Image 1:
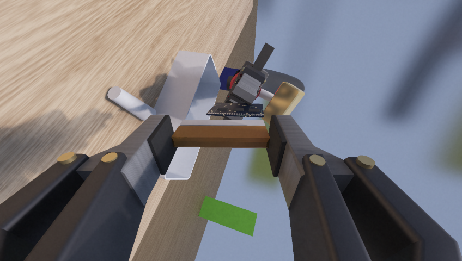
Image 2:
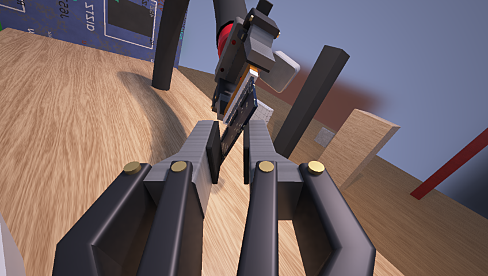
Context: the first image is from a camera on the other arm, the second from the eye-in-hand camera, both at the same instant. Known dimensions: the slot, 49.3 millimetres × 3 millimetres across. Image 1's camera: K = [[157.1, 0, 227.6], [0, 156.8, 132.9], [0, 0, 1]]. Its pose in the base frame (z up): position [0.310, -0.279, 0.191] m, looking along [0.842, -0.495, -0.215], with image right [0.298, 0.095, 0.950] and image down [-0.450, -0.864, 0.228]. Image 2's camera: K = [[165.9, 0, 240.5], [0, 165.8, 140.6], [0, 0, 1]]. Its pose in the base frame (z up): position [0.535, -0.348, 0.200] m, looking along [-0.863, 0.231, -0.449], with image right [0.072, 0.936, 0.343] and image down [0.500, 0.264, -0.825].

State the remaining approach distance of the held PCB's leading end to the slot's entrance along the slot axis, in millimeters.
26.3 mm
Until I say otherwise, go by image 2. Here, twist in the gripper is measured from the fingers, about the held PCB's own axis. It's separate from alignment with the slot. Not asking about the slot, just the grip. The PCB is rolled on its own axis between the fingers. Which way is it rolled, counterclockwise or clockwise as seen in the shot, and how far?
Clockwise, 29°
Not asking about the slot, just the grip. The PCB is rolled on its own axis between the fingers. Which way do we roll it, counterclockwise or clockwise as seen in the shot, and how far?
Counterclockwise, 29°
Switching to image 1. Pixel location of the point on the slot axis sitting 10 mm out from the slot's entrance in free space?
[223, 118]
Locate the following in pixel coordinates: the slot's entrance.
[222, 124]
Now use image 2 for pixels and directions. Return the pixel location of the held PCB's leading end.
[235, 111]
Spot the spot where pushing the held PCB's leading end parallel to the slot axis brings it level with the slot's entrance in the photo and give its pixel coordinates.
[237, 92]
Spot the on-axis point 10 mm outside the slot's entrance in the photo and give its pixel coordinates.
[237, 109]
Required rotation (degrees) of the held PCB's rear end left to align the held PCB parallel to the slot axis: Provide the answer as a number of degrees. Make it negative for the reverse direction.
-1
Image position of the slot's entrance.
[238, 102]
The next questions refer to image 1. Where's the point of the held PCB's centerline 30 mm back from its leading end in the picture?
[238, 105]
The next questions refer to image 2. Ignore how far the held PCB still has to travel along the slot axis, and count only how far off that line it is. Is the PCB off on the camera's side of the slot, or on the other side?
the camera's side
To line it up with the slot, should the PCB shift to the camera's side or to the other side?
the other side
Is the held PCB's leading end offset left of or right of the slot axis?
Left
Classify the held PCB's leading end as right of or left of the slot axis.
Left
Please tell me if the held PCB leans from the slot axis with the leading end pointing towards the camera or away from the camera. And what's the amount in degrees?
Away, 8 degrees
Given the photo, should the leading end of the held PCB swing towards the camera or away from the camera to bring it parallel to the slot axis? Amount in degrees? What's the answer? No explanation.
Towards, 8 degrees
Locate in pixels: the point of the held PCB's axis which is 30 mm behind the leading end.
[232, 136]
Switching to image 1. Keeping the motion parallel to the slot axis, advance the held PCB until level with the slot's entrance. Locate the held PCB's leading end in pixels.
[234, 130]
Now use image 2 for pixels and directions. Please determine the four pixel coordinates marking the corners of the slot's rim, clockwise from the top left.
[251, 75], [254, 77], [228, 124], [225, 122]
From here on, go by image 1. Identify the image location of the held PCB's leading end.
[234, 115]
